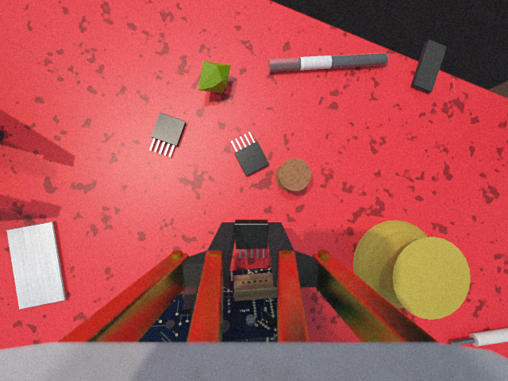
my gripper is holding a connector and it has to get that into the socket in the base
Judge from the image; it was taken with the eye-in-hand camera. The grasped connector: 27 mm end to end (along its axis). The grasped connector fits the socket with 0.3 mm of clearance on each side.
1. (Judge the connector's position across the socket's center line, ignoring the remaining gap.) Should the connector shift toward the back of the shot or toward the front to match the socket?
Toward the front
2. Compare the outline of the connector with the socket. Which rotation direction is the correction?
Counterclockwise
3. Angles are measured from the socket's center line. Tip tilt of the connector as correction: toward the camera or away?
As correction, the tip should be tilted 3° away from the camera.
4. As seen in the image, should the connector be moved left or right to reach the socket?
Right
